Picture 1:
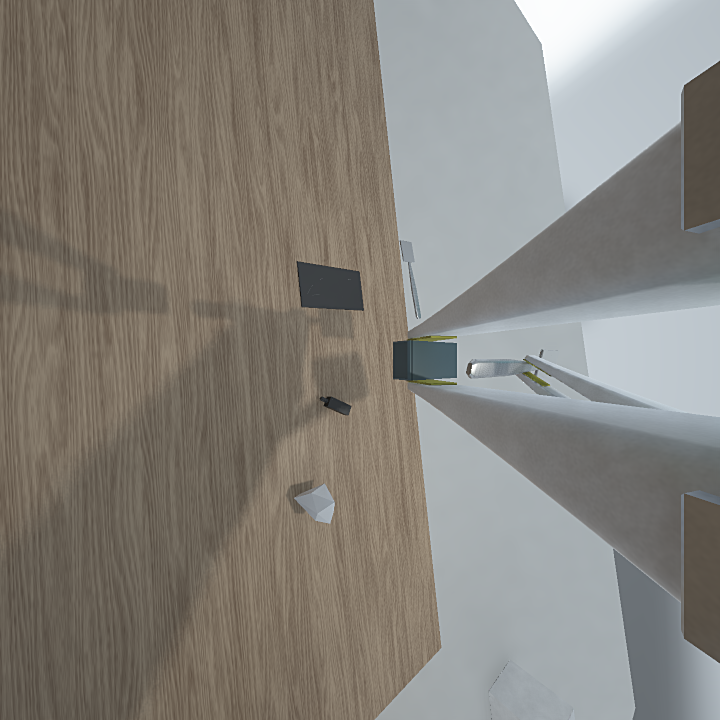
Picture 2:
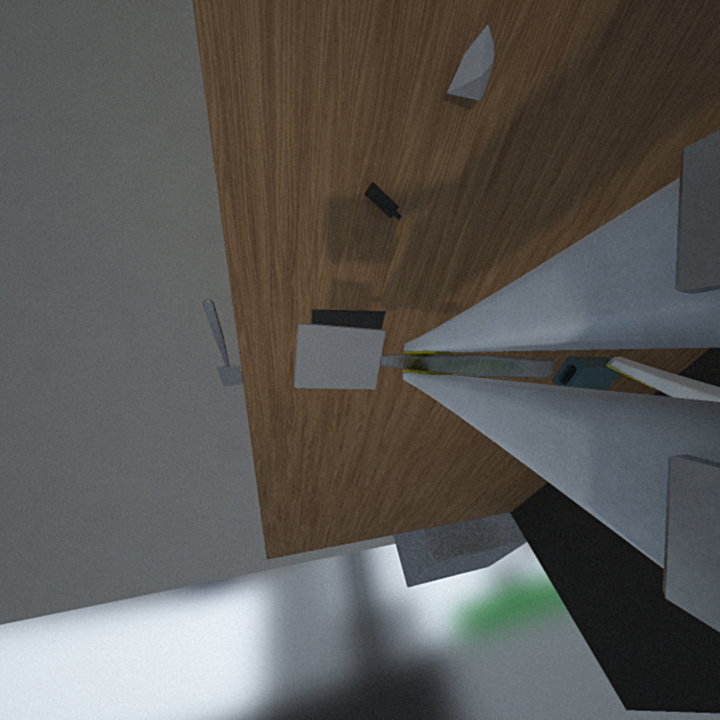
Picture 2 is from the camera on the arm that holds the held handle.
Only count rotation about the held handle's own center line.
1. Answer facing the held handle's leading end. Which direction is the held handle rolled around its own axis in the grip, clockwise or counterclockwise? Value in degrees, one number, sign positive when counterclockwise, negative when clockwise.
19.7
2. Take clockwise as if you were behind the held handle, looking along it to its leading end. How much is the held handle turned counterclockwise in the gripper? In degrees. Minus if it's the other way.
-19.7
